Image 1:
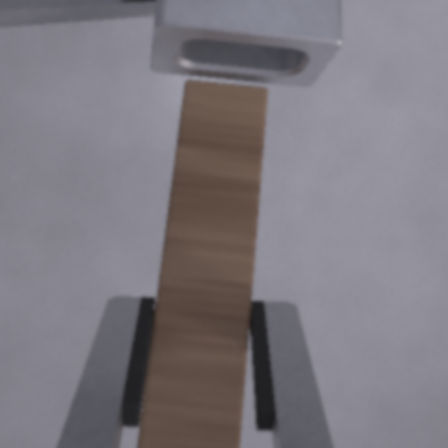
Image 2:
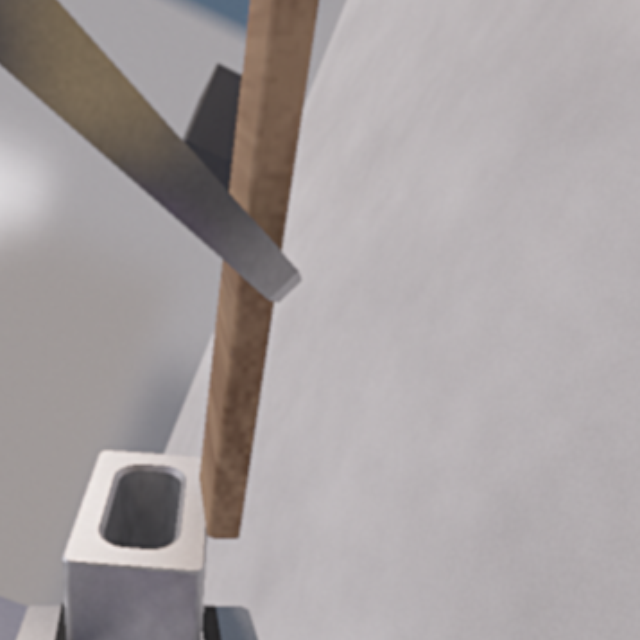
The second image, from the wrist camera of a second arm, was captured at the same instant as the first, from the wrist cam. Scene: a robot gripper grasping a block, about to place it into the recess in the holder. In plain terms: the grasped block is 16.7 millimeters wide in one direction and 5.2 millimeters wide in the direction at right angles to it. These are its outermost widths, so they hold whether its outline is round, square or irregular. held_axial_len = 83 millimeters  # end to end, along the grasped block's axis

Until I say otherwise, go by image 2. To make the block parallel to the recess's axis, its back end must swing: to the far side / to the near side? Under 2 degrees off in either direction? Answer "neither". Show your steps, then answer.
Tip at [217, 506]
50 mm back along its center line: [256, 199]
If it were straight, that would be at [236, 195]
The difference has a component of 3.5 px to the near side
At about 1.22 px/mm, that's 3.5 / 1.22 = 2.9 mm
Its back end leans asin(2.9 / 50) = 3° that way, so its tip points to the far side
So: Far side
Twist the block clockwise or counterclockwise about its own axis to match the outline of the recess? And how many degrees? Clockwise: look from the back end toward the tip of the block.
7 degrees clockwise
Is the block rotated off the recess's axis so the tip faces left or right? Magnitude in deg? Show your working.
Tip at [217, 506]
50 mm back along its center line: [256, 199]
If it were straight, that would be at [236, 195]
The difference has a component of 18.4 px right
At about 7.56 px/mm, that's 18.4 / 7.56 = 2.4 mm
Its back end leans asin(2.4 / 50) = 3° that way, so its tip points left
So: 3 degrees left
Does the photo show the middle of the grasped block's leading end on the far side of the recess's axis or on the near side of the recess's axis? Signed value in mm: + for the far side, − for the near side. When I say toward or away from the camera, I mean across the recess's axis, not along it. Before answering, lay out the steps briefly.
Image 2: tip at [217, 506], recess at [144, 502]
Image 1: tip at [226, 86], recess at [241, 59]
Let g be the gap along the axis, d the offset away from image 2's camera, and s the offset to the right in image 2
s ≈ 12.2 mm
In image 2 it looks -0.6 mm out along the axis: 0.83 g + 0.56 d - 0.04 s = -0.6
In image 1 it looks -2.9 mm across the axis (right is positive): 0.99 d - 0.13 s = -2.9
Solving: g = 0.8 mm, d = -1.3 mm
So: -1.3
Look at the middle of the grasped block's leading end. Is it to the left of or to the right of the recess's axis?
Right
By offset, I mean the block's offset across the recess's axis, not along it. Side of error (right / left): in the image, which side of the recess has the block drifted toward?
Right
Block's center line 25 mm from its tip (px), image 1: [213, 211]
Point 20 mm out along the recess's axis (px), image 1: [238, 164]
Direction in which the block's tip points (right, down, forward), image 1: [0.10, -0.92, 0.37]
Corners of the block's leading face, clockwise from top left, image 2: [200, 478], [224, 478], [237, 539], [209, 538]
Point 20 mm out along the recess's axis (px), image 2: [145, 394]
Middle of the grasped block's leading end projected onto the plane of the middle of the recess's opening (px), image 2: [217, 510]
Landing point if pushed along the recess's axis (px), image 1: [226, 83]
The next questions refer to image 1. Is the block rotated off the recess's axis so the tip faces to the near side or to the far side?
Near side
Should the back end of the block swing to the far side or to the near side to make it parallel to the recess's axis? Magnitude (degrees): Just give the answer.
2 degrees to the near side
